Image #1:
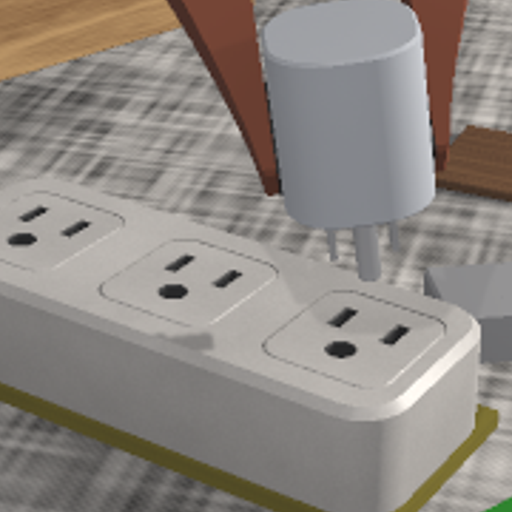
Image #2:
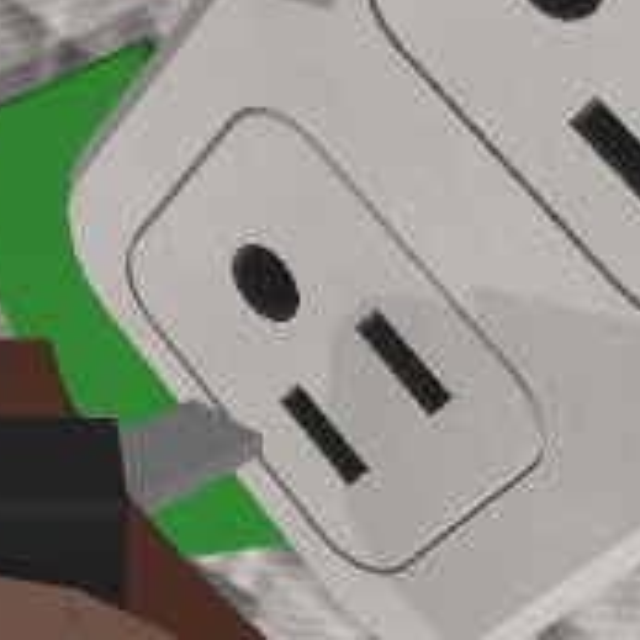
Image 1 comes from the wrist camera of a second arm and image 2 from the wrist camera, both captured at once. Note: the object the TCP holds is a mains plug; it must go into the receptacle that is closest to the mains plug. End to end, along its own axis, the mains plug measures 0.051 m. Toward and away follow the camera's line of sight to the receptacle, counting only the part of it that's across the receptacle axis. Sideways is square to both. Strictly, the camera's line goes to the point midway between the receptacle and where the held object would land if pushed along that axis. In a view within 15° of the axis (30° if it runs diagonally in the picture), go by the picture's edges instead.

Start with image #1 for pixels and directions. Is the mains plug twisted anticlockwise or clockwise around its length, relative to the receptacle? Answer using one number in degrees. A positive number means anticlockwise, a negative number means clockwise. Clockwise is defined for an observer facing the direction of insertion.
37
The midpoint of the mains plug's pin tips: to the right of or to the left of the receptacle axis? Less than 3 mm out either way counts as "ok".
ok
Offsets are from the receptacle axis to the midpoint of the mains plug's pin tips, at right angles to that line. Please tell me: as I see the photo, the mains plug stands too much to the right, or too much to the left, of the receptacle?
Too much to the right
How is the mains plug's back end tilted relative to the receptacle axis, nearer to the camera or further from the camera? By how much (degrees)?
2° nearer
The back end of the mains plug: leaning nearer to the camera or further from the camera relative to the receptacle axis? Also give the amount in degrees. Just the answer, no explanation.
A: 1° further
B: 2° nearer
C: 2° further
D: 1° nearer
B
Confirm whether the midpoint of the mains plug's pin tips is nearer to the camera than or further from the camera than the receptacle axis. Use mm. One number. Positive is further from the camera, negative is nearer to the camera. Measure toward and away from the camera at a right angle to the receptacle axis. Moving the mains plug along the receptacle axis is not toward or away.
0.5
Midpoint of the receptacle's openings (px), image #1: [355, 336]
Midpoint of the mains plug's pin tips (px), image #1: [366, 262]
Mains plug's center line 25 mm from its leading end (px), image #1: [354, 152]
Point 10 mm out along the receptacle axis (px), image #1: [357, 294]
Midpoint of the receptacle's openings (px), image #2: [316, 344]
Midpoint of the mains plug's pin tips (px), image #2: [173, 473]
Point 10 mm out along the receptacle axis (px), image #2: [232, 405]
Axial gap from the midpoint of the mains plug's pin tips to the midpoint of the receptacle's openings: 17.2 mm
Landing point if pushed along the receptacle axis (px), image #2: [320, 364]
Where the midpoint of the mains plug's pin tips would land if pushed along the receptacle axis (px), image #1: [364, 335]
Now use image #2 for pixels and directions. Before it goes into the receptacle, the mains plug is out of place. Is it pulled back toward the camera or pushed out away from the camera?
Pushed out
